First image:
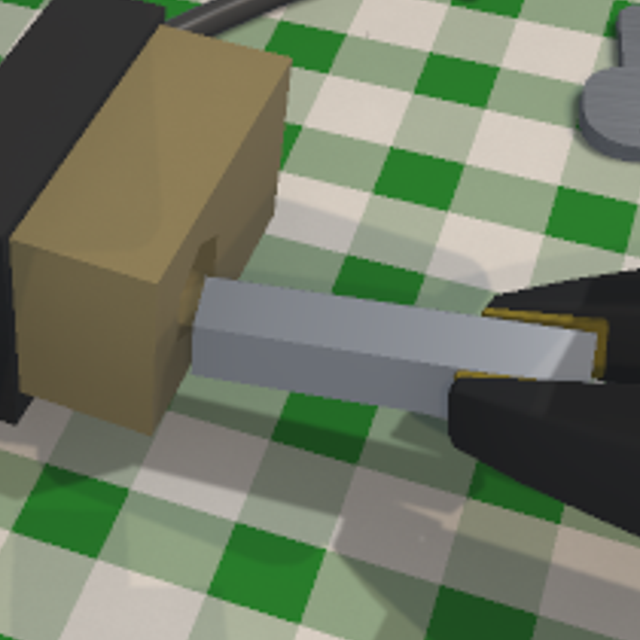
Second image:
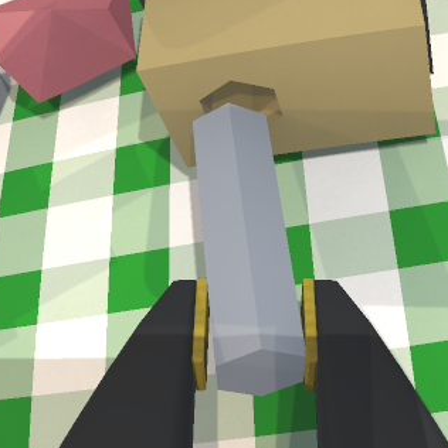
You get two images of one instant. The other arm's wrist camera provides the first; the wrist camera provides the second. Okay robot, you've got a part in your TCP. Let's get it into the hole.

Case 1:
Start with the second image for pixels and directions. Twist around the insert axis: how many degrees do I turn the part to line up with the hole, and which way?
14°, counterclockwise
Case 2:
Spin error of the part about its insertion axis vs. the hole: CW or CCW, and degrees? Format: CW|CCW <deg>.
CW 14
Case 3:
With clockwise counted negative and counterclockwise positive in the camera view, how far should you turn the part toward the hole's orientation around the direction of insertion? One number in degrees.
+14°
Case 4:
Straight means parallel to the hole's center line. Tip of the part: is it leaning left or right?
Left.
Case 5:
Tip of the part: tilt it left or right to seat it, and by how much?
Right by 6°
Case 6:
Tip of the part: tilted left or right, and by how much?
Left by 6°
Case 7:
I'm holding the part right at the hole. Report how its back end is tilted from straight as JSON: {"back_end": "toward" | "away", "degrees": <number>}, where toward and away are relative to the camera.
{"back_end": "toward", "degrees": 6}
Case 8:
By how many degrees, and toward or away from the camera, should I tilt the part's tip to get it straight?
6 degrees, toward the camera.
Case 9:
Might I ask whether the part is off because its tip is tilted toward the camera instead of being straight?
No
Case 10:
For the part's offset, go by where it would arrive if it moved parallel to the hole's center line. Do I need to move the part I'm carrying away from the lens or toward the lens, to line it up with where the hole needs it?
I need to move it toward the lens.
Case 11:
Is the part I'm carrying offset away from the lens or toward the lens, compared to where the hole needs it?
It's offset away from the lens.
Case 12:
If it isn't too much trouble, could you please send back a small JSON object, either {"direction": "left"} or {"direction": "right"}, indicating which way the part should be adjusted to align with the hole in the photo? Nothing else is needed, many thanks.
{"direction": "right"}
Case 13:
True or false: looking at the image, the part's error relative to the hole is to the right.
False
